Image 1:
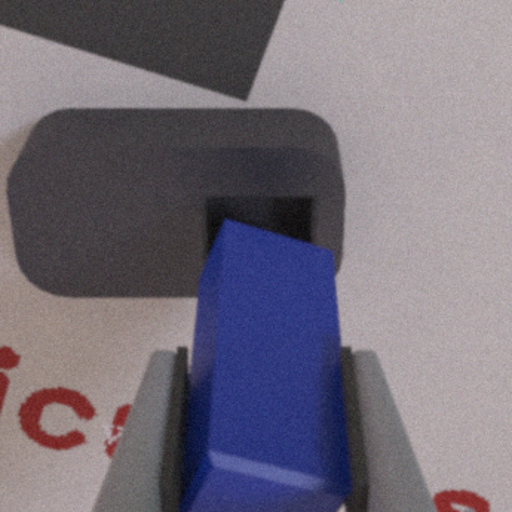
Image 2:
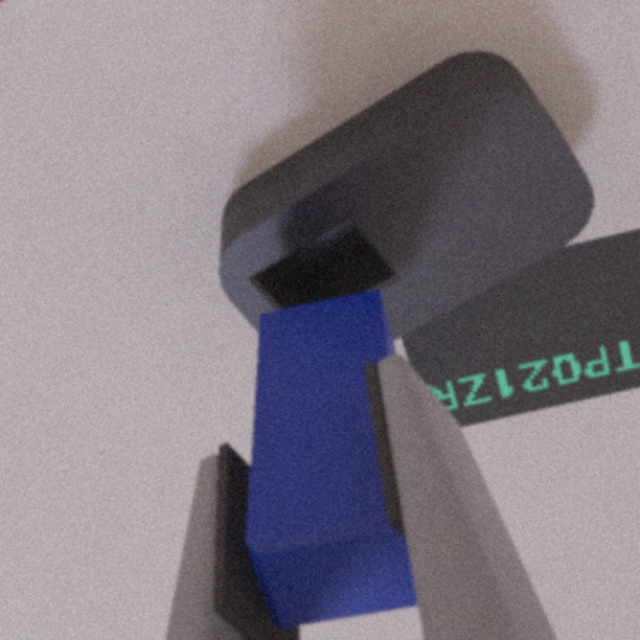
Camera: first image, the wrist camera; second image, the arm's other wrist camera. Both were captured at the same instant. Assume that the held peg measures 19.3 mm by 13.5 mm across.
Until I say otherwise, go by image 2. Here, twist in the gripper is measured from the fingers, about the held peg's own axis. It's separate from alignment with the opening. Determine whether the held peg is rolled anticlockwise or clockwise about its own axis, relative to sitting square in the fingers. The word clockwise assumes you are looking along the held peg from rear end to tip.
clockwise
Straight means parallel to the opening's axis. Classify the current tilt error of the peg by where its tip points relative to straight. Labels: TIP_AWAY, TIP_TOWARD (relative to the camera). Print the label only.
TIP_AWAY
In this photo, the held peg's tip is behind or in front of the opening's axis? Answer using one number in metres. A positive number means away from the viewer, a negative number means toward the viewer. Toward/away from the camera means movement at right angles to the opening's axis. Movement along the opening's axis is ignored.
0.0022
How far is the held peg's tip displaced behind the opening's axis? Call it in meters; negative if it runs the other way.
0.0022
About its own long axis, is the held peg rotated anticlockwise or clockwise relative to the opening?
clockwise
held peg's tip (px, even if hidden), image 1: (265, 259)
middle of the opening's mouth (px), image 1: (259, 231)
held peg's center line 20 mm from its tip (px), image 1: (264, 347)
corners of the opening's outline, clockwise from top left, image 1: (205, 200), (312, 200), (311, 262), (207, 262)
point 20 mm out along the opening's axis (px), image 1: (258, 301)
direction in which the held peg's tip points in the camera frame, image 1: [0.01, -0.50, 0.87]
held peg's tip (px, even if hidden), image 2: (329, 333)
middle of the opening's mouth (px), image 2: (324, 278)
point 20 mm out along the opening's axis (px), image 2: (333, 360)
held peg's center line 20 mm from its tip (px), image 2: (333, 419)
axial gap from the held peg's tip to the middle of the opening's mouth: 0.0112 m
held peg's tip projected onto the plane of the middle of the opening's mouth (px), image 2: (324, 289)
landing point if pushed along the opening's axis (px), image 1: (265, 223)
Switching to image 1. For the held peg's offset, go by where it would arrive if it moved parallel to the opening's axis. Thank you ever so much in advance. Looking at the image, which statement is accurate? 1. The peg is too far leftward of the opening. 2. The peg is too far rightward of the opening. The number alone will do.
2
